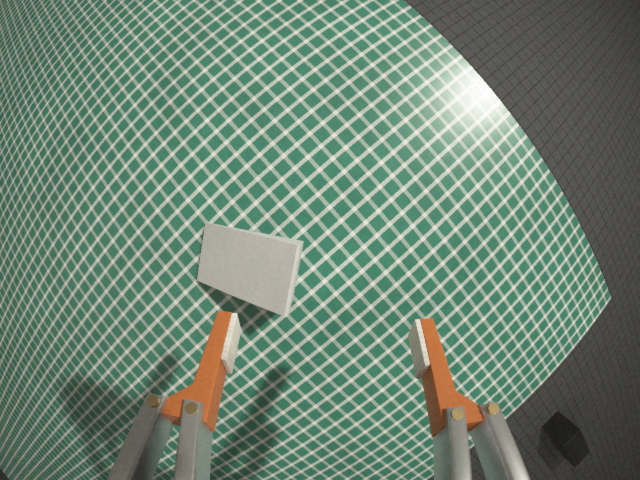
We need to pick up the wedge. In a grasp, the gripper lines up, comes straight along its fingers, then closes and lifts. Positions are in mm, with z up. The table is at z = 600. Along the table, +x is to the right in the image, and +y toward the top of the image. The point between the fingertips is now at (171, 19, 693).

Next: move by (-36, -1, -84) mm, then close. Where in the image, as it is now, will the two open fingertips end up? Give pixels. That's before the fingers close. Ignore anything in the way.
(219, 283) and (325, 289)

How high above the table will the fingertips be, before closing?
9 mm

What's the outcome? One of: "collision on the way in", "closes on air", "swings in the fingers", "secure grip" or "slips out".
collision on the way in
